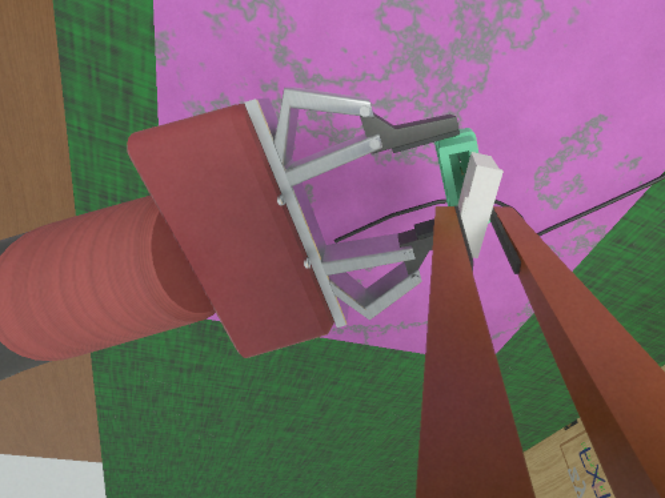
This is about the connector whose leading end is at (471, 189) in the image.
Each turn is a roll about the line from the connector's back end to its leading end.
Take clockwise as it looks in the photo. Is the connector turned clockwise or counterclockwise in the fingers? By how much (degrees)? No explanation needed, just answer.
11° clockwise
